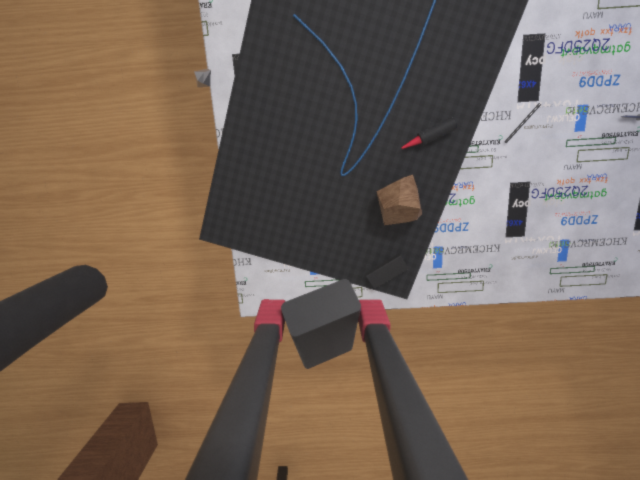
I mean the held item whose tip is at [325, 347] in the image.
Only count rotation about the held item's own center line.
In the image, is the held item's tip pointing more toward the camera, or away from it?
away
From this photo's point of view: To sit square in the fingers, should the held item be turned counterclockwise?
no
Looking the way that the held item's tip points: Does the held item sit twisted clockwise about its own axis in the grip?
no
